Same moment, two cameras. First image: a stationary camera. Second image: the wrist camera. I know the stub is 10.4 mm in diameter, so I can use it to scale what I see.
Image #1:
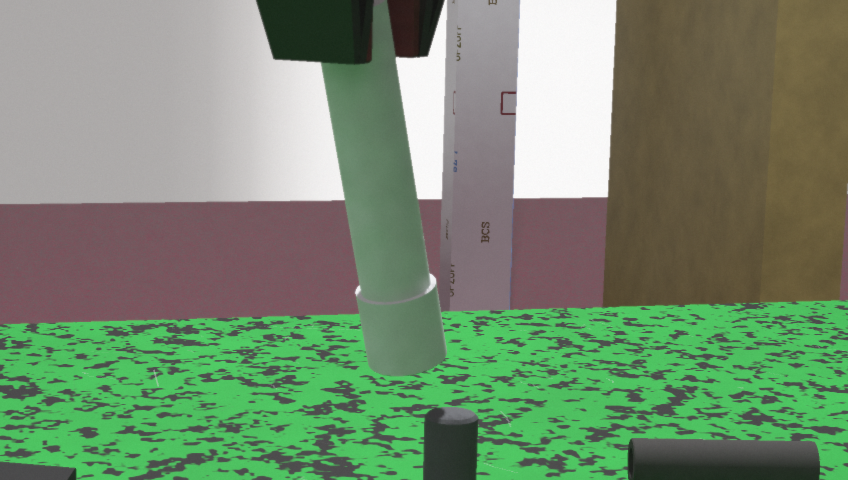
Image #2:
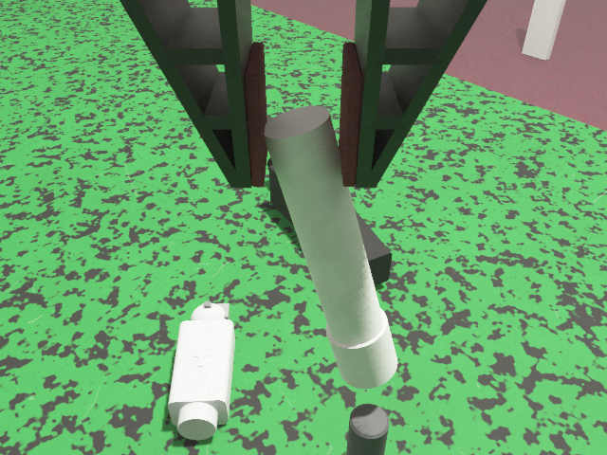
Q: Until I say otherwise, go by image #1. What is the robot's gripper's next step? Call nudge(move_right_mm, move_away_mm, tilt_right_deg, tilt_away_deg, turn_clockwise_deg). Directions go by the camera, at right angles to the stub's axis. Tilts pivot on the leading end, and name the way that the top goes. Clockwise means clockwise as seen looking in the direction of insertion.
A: nudge(8.7, -4.3, 9, 12, 0)
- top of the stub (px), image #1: (451, 413)
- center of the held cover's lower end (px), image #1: (407, 358)
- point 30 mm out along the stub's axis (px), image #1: (455, 259)
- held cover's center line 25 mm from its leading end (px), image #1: (388, 240)
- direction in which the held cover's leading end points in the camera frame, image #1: [0.14, 0.92, 0.38]
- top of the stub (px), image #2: (369, 419)
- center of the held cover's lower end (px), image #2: (368, 365)
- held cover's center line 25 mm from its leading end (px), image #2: (347, 296)
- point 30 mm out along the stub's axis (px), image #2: (379, 342)
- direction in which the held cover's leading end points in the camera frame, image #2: [0.26, 0.80, 0.54]
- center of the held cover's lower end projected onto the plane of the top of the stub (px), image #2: (365, 387)
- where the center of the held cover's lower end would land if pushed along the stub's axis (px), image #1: (406, 405)
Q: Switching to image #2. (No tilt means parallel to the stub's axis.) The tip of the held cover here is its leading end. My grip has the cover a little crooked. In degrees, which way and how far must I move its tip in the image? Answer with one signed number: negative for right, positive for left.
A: 15.5°
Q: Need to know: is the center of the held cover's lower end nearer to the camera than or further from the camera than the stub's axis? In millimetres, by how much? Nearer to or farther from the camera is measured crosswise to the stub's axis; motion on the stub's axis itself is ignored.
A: 9.5 mm further
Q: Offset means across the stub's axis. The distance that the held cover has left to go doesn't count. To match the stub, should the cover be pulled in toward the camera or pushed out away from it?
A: Pulled in
